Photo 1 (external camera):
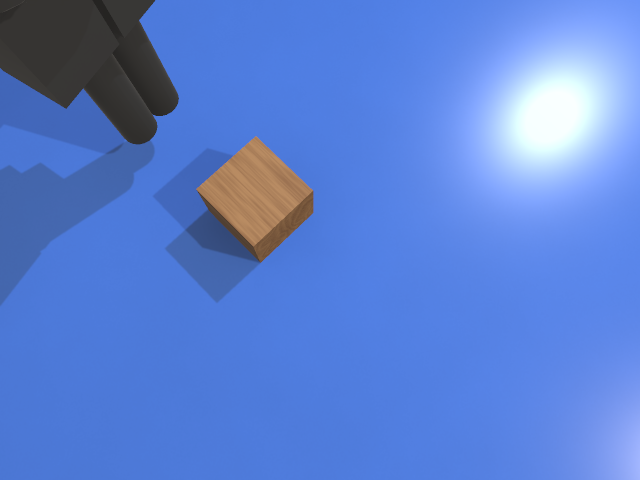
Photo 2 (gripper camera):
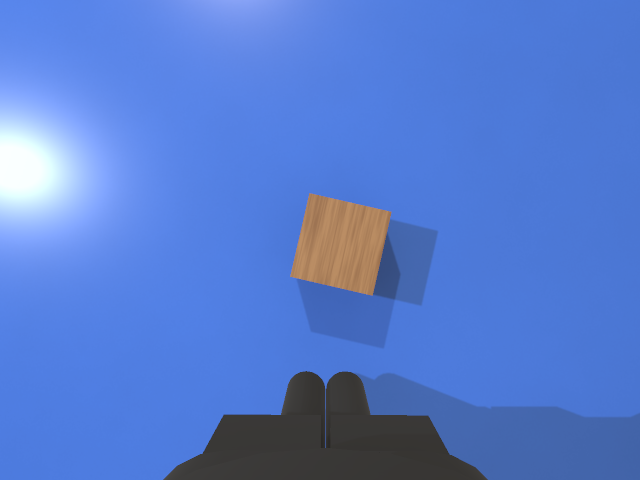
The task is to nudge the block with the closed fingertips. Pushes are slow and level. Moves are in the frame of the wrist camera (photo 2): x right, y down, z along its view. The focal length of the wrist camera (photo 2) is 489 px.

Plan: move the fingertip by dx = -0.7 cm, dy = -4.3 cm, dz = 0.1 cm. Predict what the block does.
It slides, and turns clockwise by about 15° (seen from above).

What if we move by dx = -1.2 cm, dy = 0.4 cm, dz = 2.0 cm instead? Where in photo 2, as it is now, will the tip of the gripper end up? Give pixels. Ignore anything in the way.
(292, 383)

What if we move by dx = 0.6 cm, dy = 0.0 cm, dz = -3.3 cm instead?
(349, 426)
